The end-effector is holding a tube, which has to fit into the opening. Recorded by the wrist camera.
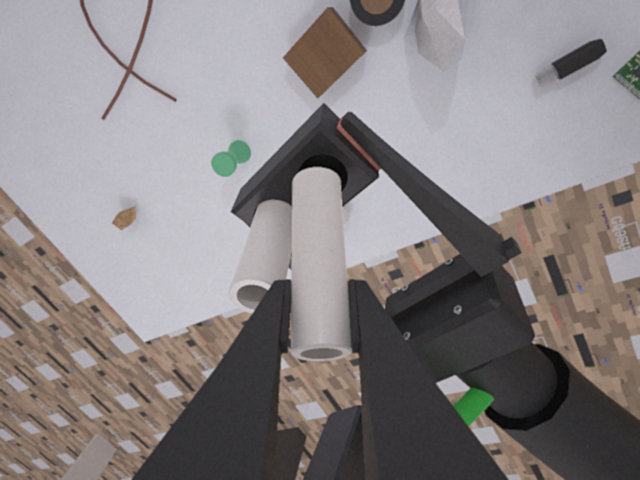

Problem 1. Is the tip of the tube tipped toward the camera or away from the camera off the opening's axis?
toward

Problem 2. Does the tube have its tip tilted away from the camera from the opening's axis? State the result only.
no

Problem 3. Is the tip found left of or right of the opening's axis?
left

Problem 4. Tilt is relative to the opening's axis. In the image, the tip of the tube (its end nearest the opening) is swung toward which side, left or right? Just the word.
left

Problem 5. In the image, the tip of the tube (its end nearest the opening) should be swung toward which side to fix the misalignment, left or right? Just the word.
right

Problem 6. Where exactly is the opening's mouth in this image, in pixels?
[322, 177]

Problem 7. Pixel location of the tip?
[316, 183]

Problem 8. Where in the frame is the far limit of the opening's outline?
[319, 198]

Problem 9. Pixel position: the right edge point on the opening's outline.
[347, 180]

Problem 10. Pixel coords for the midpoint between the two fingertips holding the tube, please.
[320, 285]

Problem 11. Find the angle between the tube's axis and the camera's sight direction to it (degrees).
51

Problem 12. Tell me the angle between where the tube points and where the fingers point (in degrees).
16

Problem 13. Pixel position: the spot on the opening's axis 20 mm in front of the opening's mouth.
[319, 201]

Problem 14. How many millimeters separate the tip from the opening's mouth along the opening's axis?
6.1 mm

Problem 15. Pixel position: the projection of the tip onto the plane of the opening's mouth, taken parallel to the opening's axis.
[317, 176]
